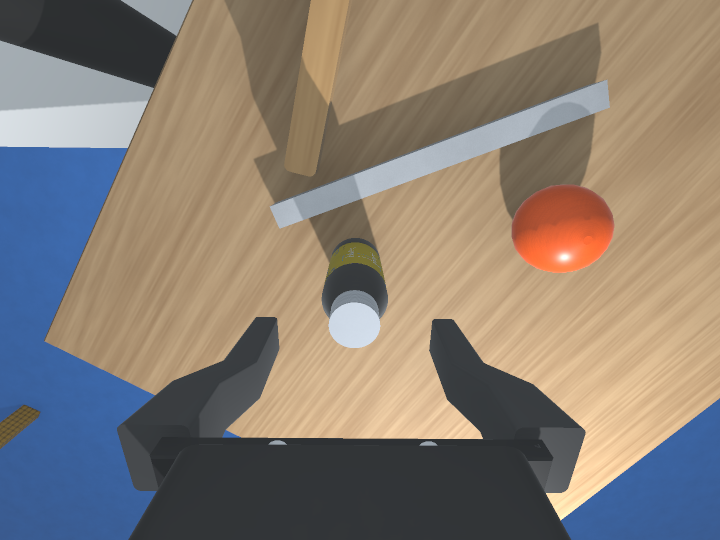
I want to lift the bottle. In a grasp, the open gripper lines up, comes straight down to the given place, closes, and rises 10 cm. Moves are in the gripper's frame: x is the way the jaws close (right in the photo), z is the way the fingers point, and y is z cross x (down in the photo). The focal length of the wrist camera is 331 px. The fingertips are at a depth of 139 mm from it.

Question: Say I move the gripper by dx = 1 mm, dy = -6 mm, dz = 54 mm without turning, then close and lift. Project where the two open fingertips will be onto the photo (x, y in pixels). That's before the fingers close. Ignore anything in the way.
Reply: (300, 276) and (413, 277)

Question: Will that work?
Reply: No.

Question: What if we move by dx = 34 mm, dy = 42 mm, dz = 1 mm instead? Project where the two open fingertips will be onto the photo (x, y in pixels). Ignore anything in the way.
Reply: (358, 412) and (494, 413)

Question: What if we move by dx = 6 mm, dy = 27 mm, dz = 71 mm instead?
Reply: (315, 314) and (413, 315)

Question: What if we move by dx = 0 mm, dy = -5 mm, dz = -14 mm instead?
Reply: (269, 342) and (439, 344)

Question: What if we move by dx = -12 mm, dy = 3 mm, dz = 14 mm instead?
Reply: (258, 323) and (397, 324)
